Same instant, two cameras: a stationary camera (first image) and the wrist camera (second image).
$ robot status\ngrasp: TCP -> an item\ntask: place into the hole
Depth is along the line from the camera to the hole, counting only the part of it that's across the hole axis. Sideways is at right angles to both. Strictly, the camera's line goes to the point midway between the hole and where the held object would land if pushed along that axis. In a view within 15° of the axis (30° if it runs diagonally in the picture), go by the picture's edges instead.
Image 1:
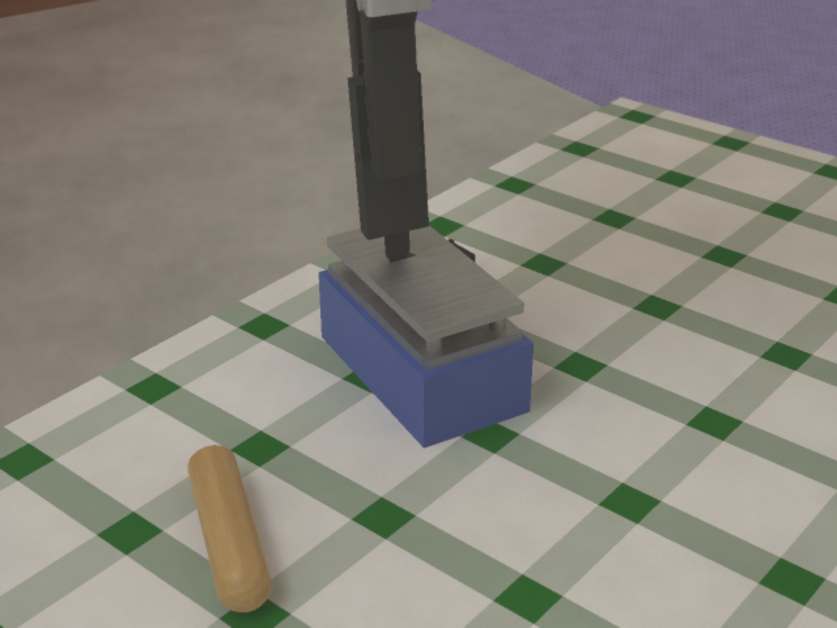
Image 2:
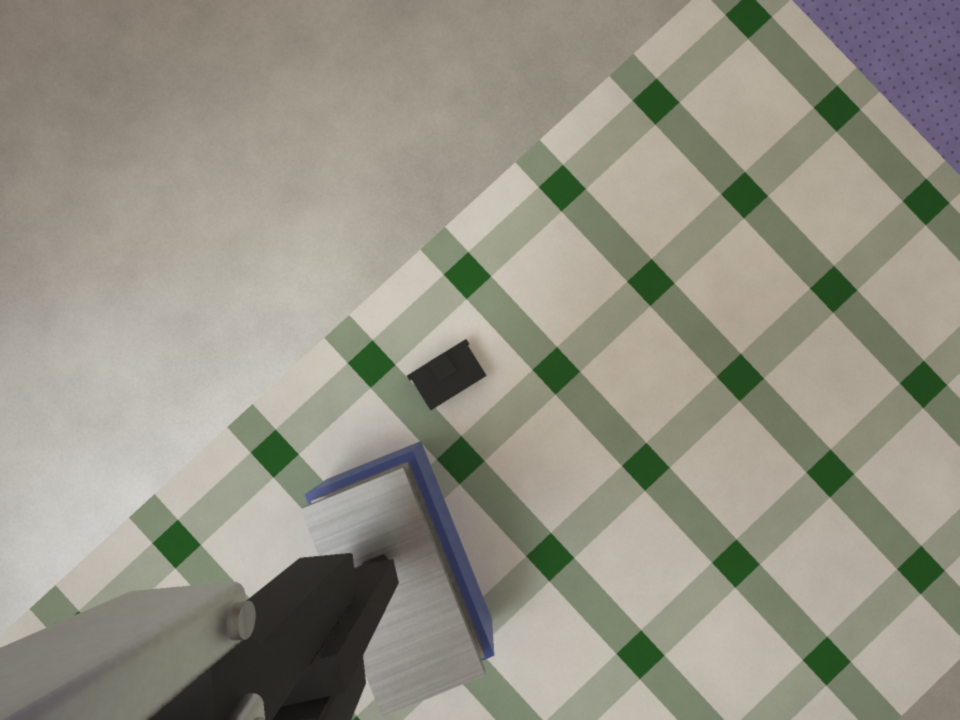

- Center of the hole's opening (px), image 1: [401, 256]
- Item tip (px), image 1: [396, 256]
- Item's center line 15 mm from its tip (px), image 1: [393, 214]
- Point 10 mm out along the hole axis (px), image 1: [400, 228]
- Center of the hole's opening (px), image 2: [375, 563]
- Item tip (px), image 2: [370, 565]
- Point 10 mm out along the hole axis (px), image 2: [368, 576]
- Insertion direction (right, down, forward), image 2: [-0.01, 0.03, 1.00]
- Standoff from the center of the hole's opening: 0.3 mm
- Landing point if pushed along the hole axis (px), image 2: [370, 565]
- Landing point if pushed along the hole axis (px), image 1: [396, 257]
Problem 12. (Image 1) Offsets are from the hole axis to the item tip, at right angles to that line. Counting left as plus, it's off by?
1.3 mm
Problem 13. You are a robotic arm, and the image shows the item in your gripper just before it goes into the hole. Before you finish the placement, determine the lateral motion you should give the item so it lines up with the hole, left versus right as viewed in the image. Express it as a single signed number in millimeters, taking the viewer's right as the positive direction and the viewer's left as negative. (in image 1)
+1.3 mm
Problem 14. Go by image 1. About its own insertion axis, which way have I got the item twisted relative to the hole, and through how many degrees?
Clockwise, through 8.0 degrees.
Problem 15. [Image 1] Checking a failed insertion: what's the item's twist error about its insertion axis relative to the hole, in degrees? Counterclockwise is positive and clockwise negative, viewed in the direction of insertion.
-8.0°
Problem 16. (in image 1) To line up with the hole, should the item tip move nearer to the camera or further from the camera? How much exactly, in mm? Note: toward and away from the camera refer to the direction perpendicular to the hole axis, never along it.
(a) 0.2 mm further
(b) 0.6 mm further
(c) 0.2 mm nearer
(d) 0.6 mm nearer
b
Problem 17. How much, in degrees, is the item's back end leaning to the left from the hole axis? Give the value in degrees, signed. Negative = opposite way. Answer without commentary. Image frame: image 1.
2.9
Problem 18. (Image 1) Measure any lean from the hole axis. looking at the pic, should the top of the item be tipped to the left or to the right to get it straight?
right
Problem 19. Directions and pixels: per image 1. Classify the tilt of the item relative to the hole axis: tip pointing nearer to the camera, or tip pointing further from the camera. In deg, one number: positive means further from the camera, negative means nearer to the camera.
0.9
